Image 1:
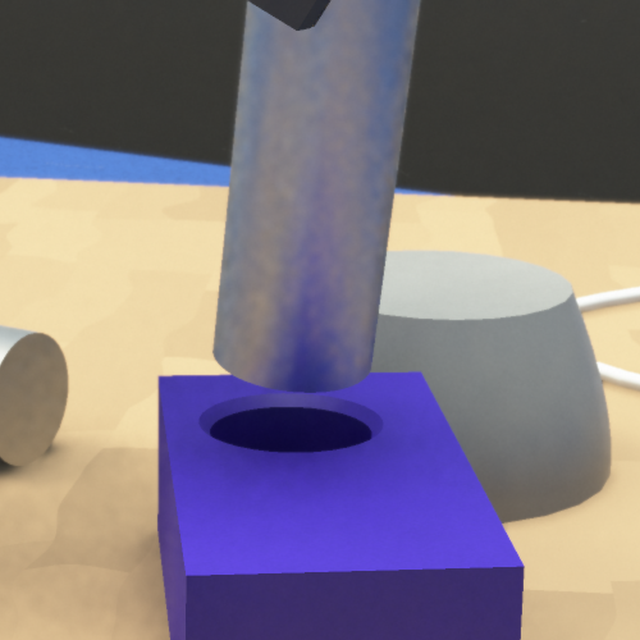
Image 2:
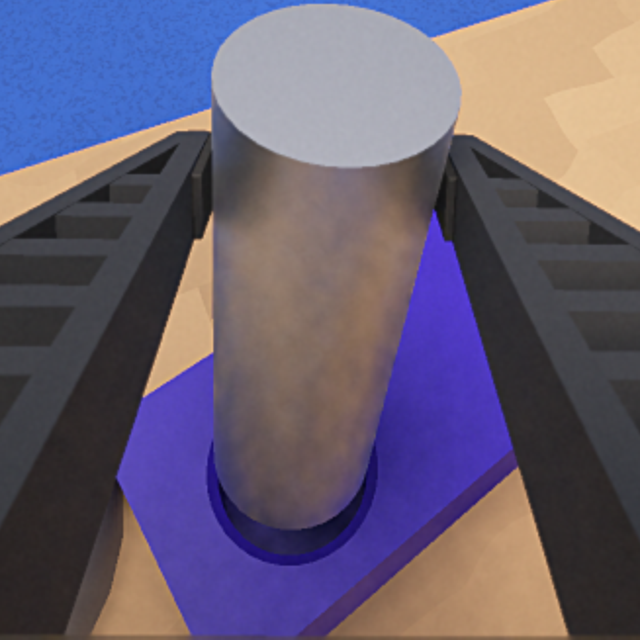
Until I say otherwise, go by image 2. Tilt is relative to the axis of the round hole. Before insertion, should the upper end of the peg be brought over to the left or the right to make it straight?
left
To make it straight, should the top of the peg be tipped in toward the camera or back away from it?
It should be tipped 8 degrees in toward the camera.
